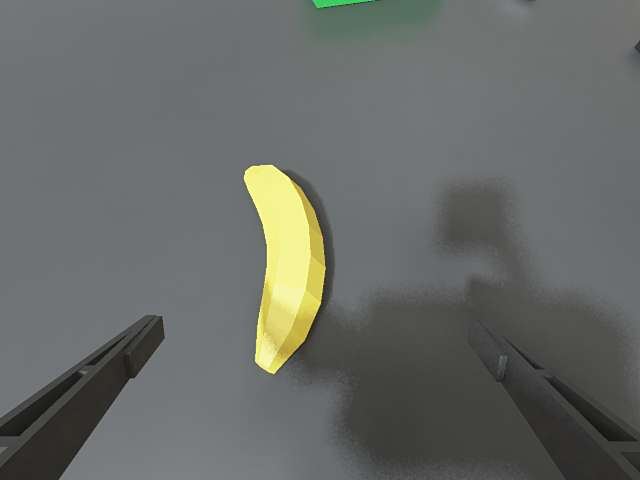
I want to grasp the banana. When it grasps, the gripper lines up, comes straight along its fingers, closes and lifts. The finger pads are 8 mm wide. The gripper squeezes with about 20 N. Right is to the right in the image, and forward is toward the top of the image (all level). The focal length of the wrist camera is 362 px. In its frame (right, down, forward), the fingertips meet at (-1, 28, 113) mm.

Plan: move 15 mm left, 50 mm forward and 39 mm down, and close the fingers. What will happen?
It slips out as the fingers close.

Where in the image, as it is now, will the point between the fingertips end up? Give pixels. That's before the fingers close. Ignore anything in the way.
(286, 255)

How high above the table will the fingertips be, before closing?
29 mm

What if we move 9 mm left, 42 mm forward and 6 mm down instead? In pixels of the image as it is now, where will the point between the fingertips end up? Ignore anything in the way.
(293, 228)

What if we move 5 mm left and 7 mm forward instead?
(302, 307)
